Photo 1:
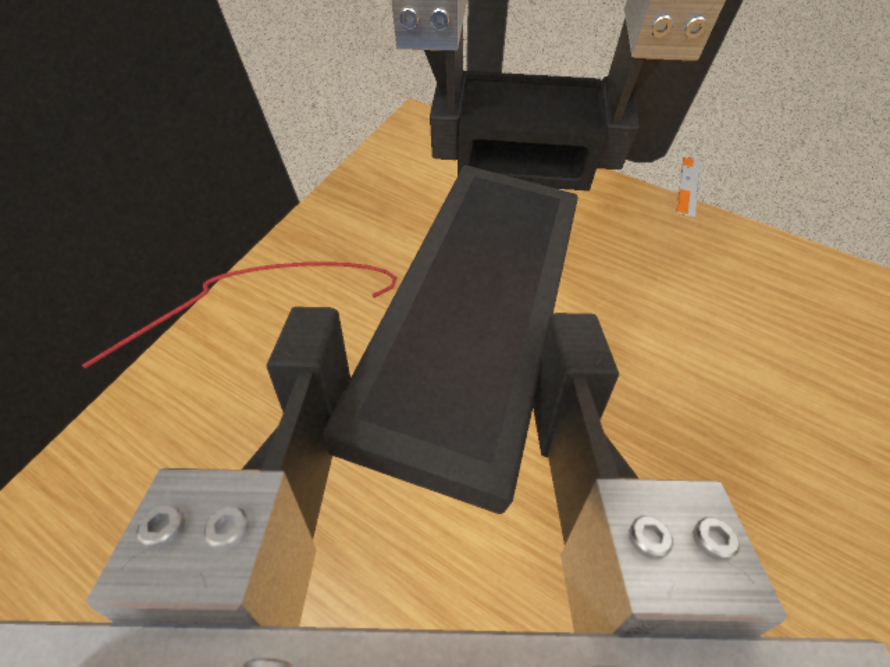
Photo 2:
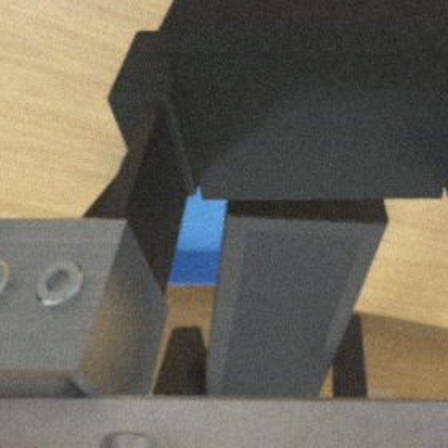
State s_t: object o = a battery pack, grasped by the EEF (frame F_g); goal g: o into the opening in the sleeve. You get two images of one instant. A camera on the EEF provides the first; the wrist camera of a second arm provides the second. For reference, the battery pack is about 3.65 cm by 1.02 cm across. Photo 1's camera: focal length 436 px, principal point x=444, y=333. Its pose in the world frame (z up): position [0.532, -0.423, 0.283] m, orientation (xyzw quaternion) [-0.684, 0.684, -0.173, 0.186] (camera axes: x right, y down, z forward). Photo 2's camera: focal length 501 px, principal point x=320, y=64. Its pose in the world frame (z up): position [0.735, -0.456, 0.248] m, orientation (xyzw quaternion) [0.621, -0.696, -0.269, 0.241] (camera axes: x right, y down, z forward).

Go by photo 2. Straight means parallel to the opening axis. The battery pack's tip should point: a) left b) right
a
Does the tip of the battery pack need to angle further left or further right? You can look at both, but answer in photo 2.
Further left
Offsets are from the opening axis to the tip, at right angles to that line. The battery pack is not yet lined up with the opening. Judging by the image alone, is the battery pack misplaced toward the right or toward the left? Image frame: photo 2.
Toward the left
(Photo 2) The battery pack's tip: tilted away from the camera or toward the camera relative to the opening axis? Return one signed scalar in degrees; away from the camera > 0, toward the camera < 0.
0.7
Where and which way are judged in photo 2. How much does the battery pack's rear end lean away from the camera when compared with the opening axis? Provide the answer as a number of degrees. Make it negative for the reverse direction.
-0.7
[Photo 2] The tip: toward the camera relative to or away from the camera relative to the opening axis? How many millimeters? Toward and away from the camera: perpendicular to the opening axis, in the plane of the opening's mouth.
away, 2 mm
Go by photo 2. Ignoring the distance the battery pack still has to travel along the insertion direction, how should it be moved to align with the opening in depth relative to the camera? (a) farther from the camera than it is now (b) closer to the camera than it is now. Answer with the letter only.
b
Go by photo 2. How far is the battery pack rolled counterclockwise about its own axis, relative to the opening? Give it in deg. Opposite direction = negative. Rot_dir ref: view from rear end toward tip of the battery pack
-4.6
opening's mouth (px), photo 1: x=527, y=160
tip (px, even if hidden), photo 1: x=516, y=192
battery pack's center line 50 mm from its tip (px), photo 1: x=474, y=307
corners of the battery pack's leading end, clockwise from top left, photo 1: x=463, y=165, x=577, y=194, x=568, y=219, x=460, y=191
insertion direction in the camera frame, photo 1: [0.12, -0.79, 0.60]
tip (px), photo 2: x=309, y=201
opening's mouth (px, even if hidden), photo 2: x=321, y=162
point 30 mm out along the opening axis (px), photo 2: x=321, y=252
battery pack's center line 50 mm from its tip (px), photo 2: x=277, y=321
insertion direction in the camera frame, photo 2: [0.00, -0.83, -0.56]
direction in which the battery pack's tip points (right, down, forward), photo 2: [0.19, -0.82, -0.54]
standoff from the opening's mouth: 15 mm
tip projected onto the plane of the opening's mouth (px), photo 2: x=308, y=154
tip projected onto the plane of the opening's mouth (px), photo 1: x=517, y=166
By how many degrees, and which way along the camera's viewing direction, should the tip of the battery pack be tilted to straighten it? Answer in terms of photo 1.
2.1° toward the camera
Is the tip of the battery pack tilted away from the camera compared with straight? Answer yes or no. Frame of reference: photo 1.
yes
